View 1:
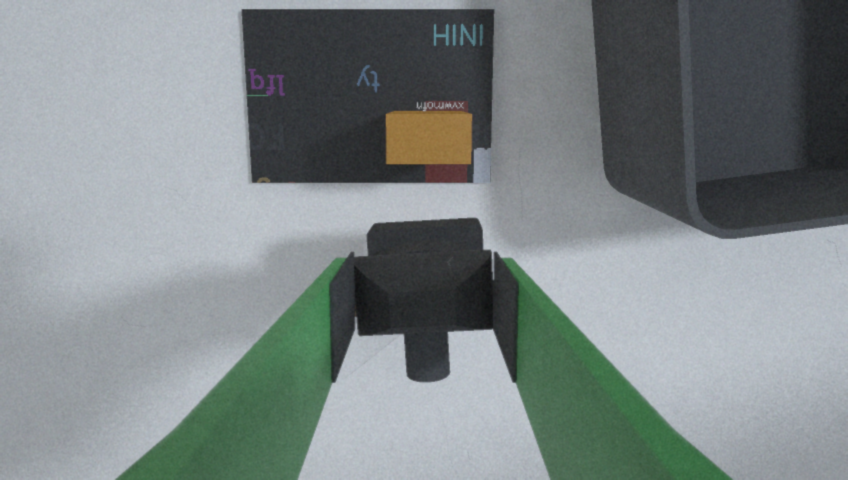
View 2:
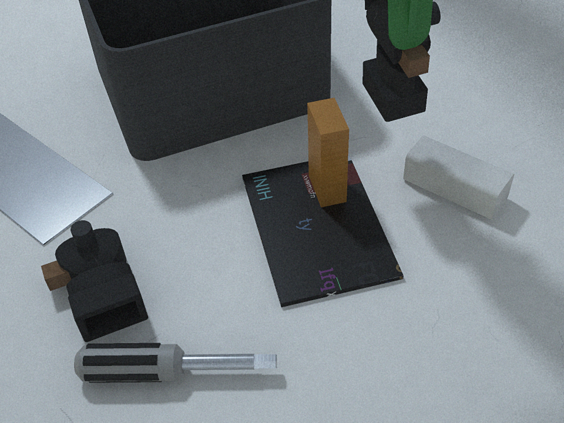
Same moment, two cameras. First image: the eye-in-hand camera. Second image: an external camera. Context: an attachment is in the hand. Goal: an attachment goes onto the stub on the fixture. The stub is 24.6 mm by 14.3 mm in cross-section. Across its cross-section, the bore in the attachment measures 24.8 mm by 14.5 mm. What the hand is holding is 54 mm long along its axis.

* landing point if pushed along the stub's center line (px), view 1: [427, 252]
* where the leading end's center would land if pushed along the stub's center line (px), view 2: [392, 103]
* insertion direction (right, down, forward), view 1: [0.00, -0.22, 0.98]
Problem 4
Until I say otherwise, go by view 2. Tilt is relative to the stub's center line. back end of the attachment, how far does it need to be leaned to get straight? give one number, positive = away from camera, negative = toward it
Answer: +2°
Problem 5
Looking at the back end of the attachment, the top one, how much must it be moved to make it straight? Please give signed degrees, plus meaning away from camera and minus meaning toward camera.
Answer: +2°
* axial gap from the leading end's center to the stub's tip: 4 mm
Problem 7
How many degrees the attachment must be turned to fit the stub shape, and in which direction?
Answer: 3° clockwise
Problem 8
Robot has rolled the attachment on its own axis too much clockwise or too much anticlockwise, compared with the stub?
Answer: anticlockwise
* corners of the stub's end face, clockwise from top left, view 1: [386, 114], [471, 114], [471, 164], [386, 164]
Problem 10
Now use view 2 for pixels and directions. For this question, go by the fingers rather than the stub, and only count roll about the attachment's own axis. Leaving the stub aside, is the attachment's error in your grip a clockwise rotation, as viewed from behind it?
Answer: No
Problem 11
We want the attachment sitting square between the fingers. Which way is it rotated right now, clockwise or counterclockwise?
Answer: Right now it's rotated counterclockwise, by 3°.
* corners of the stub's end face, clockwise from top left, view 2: [307, 102], [334, 97], [349, 129], [320, 134]
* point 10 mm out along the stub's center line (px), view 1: [429, 141]
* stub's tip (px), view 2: [327, 115]
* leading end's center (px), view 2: [393, 96]
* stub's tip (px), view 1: [428, 139]
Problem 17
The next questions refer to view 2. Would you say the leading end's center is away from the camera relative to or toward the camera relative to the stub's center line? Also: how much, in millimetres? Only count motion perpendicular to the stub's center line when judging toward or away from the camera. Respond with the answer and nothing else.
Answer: 11 mm away
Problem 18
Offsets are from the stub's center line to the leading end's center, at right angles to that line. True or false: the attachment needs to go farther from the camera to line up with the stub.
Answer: False
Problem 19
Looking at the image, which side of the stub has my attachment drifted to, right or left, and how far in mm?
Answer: Right, 32 mm
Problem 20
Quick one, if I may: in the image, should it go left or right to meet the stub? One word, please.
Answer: left
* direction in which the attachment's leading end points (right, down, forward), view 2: [0.07, 0.63, 0.77]
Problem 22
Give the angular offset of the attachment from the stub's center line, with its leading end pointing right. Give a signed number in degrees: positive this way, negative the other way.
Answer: 1
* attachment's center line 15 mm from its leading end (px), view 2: [394, 73]
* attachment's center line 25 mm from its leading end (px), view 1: [425, 275]
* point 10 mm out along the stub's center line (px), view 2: [327, 100]
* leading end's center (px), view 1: [427, 255]
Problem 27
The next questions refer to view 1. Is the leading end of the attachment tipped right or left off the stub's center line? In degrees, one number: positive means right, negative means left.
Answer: 1
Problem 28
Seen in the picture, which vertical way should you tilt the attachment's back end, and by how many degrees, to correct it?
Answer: Down, 2°
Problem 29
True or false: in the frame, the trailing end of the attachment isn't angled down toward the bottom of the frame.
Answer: True
